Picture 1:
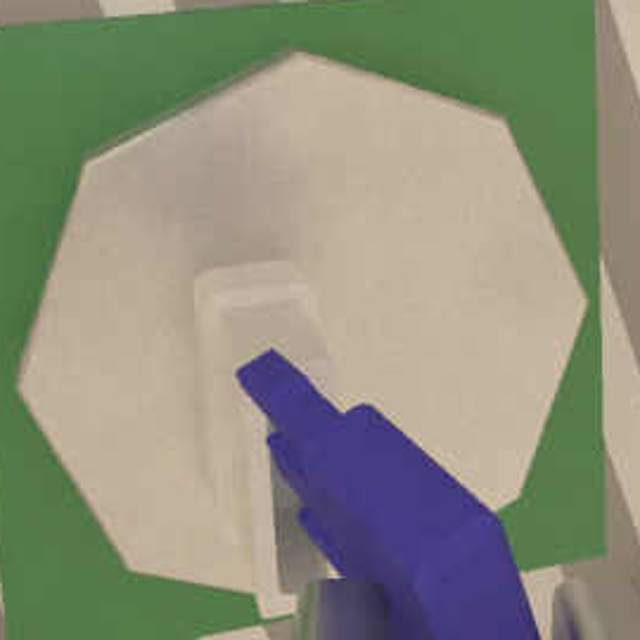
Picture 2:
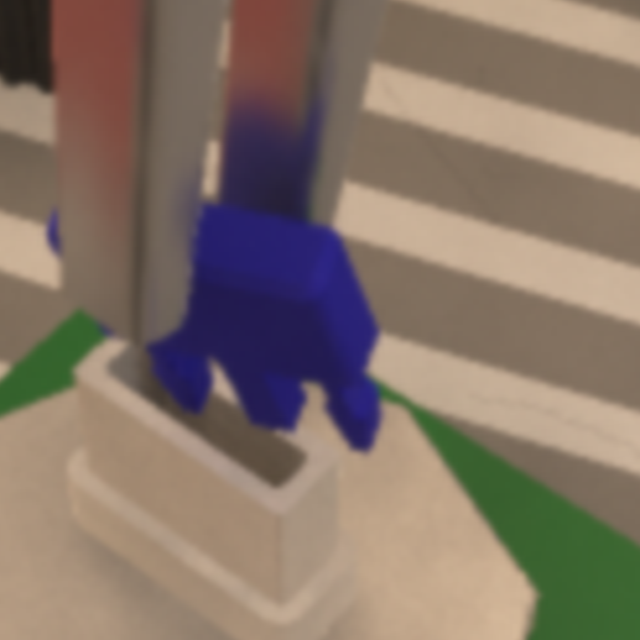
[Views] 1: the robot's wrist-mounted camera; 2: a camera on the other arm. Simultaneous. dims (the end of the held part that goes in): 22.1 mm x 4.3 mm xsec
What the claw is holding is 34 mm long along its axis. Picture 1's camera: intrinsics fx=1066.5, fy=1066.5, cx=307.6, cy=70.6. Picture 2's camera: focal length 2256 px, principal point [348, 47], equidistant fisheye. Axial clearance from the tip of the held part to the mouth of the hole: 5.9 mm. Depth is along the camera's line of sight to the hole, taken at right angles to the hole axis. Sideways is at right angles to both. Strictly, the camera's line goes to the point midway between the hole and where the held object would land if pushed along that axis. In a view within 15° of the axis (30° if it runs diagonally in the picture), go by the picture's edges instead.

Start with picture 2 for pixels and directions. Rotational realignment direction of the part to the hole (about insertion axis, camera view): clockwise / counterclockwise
clockwise
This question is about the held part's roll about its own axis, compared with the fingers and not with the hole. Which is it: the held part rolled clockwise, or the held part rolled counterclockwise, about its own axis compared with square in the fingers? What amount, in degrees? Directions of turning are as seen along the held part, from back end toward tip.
21 degrees counterclockwise
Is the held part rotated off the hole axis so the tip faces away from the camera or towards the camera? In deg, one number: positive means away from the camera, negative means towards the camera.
8
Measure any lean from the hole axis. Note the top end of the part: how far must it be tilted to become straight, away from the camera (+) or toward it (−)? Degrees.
8°
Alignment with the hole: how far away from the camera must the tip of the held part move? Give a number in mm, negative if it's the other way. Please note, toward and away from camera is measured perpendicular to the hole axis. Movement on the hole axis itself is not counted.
4.6
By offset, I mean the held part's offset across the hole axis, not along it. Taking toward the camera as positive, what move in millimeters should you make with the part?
-4.6 mm
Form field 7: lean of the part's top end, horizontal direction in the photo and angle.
Left, 13°
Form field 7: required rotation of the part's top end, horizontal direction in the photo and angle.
Right, 13°
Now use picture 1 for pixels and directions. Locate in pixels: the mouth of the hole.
[297, 489]
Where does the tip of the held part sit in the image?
[288, 440]
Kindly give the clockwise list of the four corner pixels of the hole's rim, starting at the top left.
[263, 387], [315, 379], [329, 587], [279, 597]
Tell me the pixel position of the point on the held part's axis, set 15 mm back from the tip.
[368, 528]
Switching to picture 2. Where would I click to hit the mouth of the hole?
[204, 412]
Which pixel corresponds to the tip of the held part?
[281, 412]
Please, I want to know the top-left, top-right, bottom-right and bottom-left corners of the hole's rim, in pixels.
[100, 369], [135, 337], [312, 456], [277, 491]
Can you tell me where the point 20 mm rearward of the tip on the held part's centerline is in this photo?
[228, 312]
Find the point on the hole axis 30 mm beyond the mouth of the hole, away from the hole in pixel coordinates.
[193, 213]
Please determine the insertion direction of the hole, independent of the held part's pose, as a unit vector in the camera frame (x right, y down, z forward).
[-0.02, 0.71, 0.70]
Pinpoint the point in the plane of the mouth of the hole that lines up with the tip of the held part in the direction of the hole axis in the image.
[281, 447]
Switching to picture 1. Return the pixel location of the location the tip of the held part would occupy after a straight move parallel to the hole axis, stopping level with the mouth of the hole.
[276, 413]
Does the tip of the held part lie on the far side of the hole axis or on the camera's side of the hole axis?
camera's side
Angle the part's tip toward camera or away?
away
